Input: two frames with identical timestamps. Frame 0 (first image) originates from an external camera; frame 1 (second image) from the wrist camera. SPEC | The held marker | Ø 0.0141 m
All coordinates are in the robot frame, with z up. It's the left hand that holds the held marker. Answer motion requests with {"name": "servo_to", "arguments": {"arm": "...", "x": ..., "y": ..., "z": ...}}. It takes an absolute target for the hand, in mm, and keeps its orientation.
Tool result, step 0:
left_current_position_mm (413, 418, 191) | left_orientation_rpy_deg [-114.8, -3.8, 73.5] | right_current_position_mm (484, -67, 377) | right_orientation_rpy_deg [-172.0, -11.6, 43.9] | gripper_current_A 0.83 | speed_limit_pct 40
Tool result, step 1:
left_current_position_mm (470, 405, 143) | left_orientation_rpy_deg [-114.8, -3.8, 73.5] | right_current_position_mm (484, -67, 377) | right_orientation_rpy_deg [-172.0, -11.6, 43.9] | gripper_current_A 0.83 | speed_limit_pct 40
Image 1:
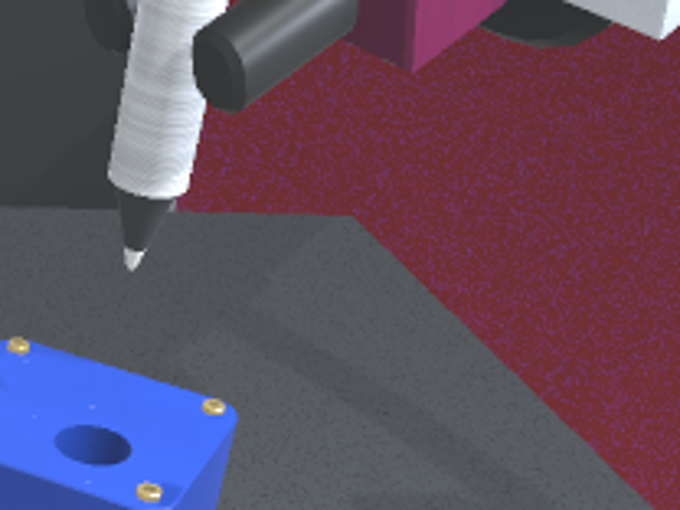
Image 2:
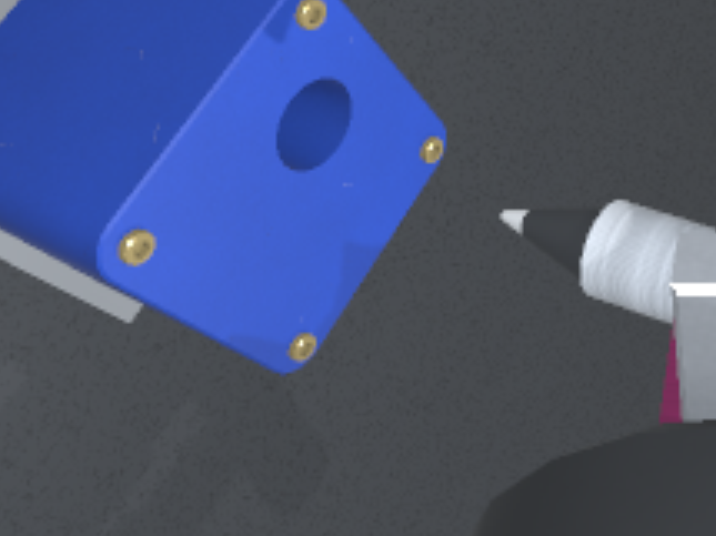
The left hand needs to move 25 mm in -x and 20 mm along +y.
{"name": "servo_to", "arguments": {"arm": "left", "x": 445, "y": 425, "z": 143}}
